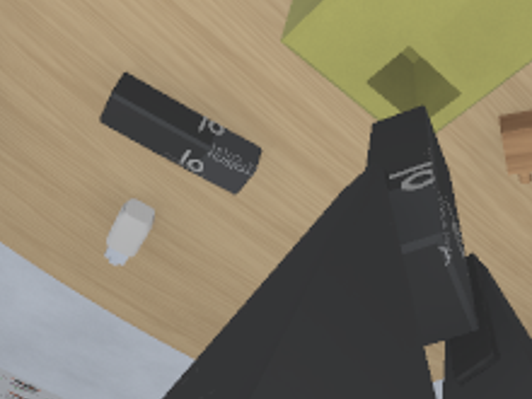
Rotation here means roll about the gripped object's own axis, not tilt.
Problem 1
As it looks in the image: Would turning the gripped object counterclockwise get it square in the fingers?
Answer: yes

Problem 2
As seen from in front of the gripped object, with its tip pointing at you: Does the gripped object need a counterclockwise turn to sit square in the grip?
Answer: no

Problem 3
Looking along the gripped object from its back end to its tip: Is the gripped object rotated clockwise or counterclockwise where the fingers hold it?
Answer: clockwise

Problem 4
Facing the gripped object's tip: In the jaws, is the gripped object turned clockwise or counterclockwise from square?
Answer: counterclockwise
